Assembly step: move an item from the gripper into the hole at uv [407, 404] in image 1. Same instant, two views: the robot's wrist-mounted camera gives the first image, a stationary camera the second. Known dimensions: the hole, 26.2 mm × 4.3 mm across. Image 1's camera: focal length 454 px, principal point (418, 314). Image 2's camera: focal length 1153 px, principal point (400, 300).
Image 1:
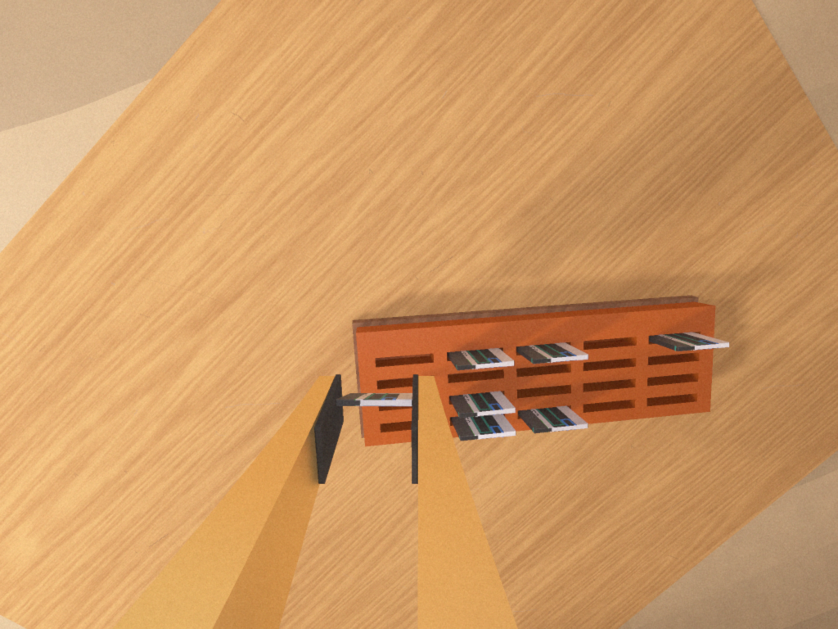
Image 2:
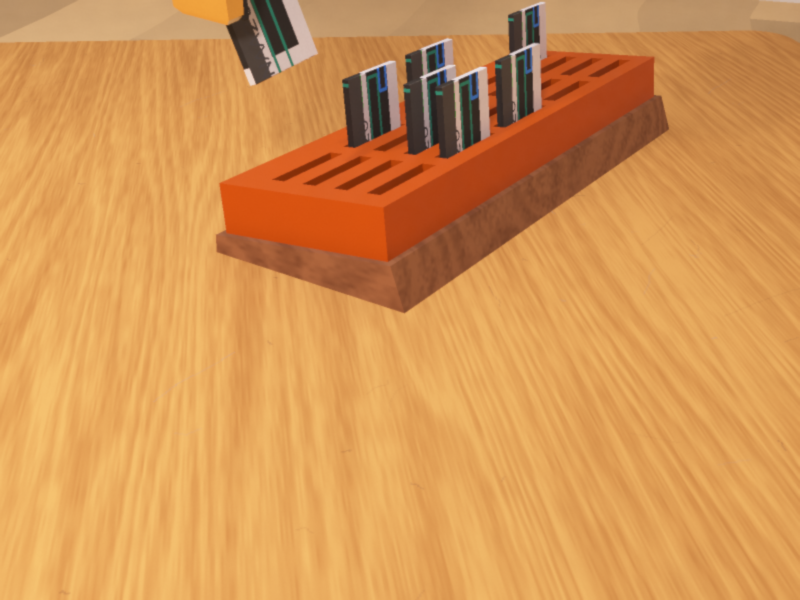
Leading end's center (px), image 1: (382, 395)
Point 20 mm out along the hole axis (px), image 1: (411, 421)
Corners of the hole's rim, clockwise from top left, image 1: (378, 402), (435, 397), (436, 405), (378, 411)
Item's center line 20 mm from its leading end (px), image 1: (377, 399)
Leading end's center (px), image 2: (285, 69)
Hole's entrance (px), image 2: (369, 174)
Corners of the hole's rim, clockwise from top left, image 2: (333, 188), (390, 159), (403, 161), (347, 190)
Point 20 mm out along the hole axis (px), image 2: (363, 99)
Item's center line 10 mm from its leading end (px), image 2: (270, 31)
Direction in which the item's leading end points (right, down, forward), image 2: [0.34, 0.89, 0.31]
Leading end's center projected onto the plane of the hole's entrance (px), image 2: (297, 180)
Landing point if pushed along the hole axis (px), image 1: (380, 373)
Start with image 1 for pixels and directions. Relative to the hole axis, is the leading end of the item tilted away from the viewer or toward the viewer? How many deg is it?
16° away
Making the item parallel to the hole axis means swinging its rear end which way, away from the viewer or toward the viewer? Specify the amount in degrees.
16° away
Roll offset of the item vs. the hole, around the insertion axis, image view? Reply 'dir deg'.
cw 4
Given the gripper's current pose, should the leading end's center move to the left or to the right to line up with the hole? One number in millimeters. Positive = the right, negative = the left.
10
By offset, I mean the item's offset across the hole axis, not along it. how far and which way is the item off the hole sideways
10 mm left
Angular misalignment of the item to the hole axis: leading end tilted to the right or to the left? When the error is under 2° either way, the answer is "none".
Right
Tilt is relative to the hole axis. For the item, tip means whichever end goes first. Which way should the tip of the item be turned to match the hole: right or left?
Left
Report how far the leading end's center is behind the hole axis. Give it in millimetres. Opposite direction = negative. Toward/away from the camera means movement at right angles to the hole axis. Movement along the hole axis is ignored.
-16
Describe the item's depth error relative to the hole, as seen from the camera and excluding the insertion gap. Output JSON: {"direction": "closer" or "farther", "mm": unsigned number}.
{"direction": "closer", "mm": 16}
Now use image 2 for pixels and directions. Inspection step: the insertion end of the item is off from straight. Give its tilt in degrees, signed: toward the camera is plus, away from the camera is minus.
6°
